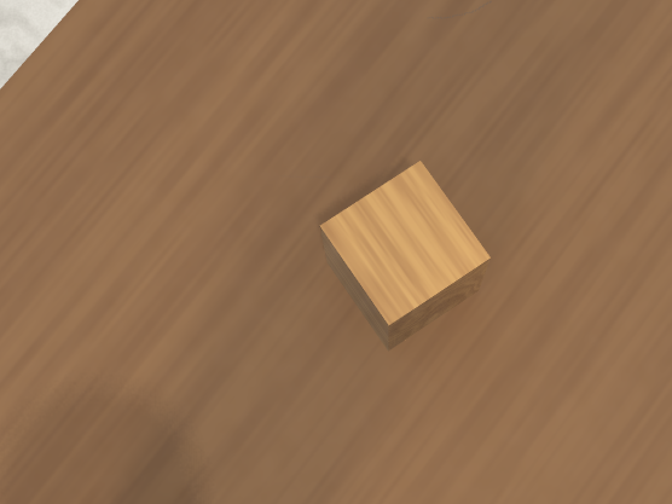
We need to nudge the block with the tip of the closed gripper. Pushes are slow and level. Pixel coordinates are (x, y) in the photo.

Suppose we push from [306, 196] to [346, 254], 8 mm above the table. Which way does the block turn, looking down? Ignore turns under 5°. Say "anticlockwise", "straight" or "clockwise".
anticlockwise
